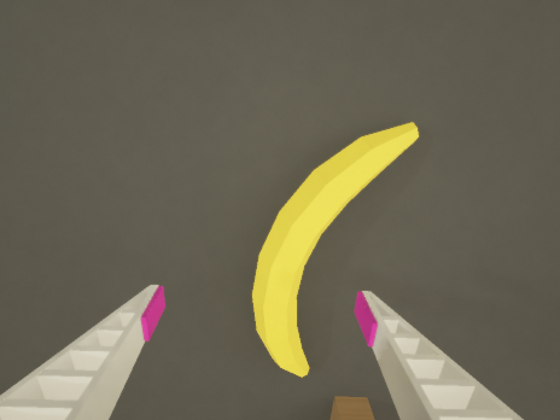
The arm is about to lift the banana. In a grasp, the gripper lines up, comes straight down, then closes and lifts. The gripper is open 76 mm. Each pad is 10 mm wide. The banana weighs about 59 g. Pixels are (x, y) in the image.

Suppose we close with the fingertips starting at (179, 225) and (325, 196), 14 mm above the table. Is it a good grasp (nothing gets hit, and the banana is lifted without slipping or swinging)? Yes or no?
No
